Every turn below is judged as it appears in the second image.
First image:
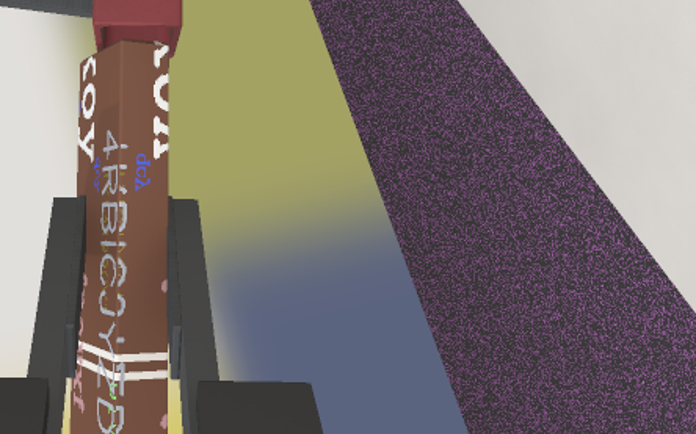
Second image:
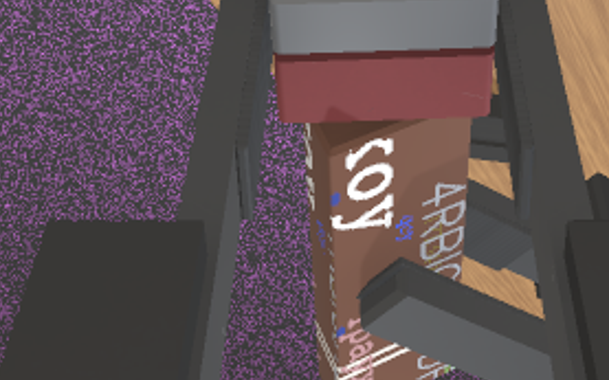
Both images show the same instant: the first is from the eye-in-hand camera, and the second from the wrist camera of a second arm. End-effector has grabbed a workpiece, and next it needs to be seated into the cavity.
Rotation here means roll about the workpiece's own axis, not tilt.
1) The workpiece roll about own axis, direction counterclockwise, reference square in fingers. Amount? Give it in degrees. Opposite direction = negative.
23

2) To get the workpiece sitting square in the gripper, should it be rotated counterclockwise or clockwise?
clockwise
